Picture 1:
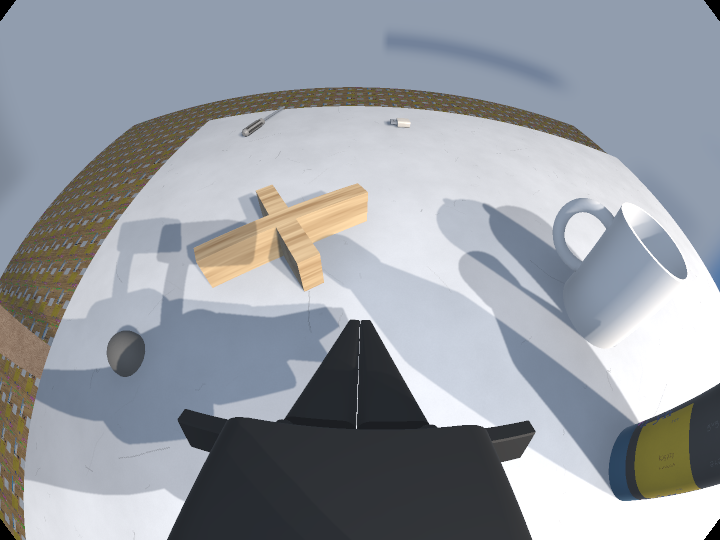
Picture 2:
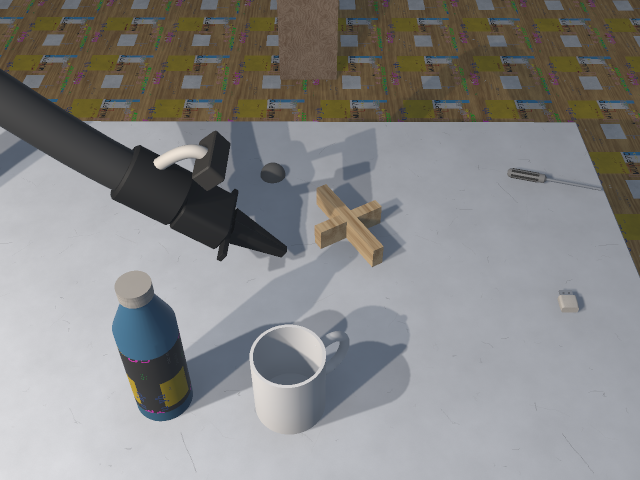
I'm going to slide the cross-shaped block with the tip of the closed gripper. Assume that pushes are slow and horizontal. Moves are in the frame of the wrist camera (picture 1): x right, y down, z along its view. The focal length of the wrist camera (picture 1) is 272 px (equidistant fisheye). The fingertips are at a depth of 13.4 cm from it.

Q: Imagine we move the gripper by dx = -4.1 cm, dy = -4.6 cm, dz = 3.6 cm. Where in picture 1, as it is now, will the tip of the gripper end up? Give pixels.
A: (295, 244)

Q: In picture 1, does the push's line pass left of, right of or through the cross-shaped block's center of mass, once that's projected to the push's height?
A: Through it

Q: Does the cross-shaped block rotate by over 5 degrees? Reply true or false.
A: false

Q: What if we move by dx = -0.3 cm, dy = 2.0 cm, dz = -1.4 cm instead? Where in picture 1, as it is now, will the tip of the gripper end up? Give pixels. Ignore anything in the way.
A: (353, 375)

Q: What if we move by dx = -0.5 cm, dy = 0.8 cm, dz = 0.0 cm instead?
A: (349, 343)

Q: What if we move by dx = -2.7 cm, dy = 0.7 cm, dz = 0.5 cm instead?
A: (309, 339)

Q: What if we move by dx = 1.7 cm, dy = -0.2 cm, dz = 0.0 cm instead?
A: (394, 324)

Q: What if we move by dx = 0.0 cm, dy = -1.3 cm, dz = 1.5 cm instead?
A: (359, 300)

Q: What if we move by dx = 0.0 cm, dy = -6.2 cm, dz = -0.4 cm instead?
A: (359, 203)
